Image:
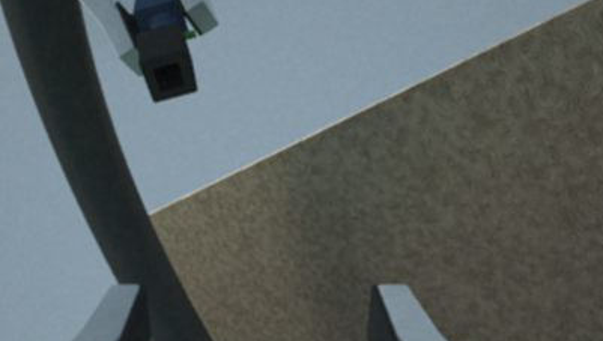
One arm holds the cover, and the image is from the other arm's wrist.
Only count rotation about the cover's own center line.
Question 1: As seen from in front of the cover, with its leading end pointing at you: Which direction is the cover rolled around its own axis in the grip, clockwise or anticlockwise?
Clockwise
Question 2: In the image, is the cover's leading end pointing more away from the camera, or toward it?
Toward
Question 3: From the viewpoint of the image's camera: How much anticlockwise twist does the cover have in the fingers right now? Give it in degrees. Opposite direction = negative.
-18
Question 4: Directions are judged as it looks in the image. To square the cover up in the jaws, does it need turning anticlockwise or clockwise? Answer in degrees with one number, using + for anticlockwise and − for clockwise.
18
